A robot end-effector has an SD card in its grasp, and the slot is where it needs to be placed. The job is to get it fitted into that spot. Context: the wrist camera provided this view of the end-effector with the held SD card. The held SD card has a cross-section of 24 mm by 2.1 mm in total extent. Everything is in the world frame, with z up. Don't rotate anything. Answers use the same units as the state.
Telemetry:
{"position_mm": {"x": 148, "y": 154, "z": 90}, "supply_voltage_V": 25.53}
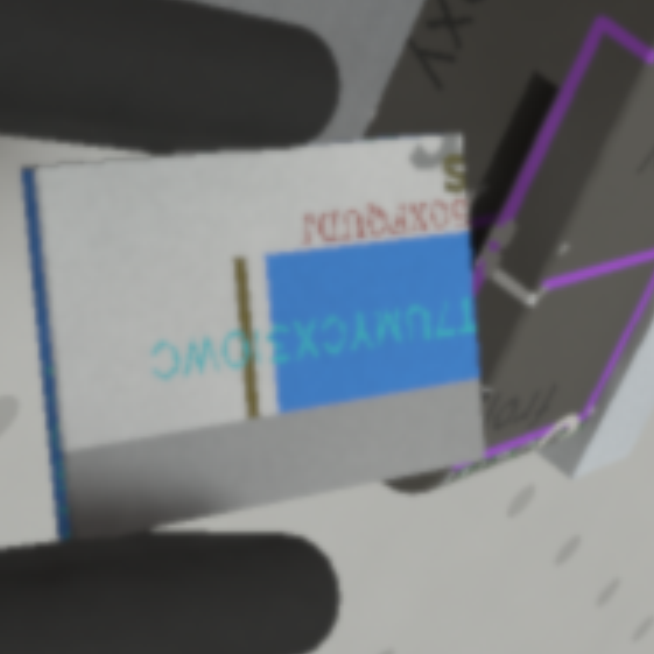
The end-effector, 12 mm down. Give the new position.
{"x": 148, "y": 154, "z": 78}
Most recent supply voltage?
25.53 V
